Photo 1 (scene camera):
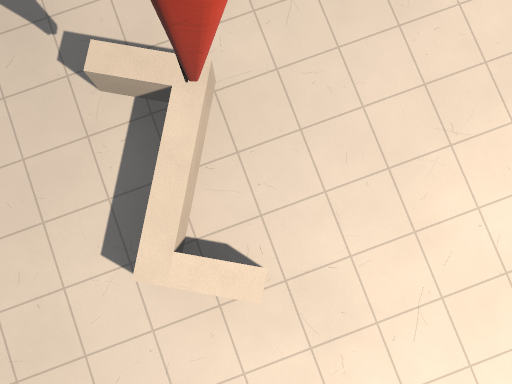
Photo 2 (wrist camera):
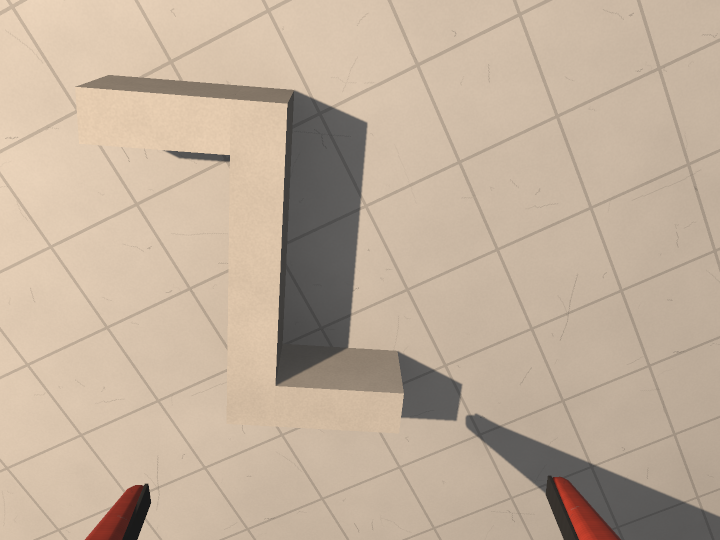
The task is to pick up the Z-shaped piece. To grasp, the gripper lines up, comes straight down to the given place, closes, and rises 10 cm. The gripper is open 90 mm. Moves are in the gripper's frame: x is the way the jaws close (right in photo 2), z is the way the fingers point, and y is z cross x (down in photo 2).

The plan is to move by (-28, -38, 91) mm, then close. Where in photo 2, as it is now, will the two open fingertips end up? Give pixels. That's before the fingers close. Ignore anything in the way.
(120, 212) and (395, 209)

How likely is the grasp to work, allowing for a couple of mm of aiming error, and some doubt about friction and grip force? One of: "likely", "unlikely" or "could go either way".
likely

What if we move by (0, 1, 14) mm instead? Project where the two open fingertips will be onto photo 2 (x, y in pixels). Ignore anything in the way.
(164, 458) and (529, 451)
